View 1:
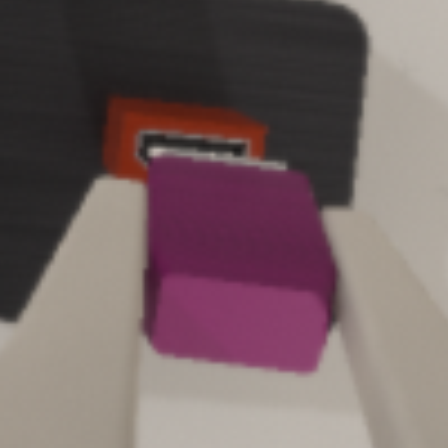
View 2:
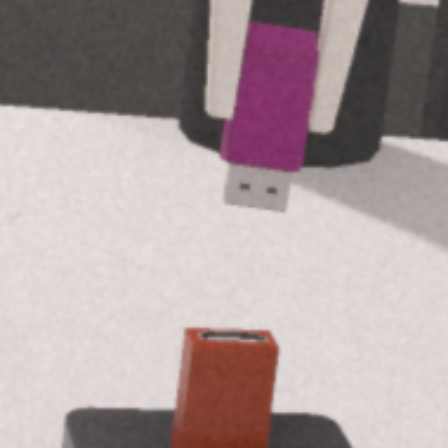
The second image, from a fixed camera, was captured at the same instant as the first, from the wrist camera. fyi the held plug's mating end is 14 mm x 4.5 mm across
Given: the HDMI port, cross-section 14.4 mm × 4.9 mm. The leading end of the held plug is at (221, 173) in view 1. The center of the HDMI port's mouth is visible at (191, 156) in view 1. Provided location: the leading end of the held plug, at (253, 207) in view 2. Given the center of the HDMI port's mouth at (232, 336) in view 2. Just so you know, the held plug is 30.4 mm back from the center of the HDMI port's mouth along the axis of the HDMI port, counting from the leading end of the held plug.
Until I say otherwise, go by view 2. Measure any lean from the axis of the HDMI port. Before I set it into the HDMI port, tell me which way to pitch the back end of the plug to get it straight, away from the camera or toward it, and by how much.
Toward the camera by 12°
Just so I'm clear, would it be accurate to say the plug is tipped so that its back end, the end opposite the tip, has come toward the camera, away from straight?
No
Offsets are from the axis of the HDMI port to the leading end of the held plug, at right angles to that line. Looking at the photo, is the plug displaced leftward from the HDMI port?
No
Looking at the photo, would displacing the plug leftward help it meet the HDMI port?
Yes
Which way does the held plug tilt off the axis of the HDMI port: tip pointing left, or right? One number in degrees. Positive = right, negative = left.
-2
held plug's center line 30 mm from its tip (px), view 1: (234, 277)
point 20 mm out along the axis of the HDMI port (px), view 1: (213, 175)
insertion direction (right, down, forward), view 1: [-0.12, 0.04, 0.99]
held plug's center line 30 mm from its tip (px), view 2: (275, 71)
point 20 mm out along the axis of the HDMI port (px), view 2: (242, 250)
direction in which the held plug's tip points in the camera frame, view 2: [-0.16, 0.99, -0.04]
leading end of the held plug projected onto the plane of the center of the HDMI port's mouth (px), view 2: (236, 338)
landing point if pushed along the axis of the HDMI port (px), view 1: (187, 145)
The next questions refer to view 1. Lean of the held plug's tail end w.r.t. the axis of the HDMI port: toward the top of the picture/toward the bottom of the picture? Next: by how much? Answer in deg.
down, 11°
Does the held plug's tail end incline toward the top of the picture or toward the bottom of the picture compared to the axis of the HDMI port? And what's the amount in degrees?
down, 11°
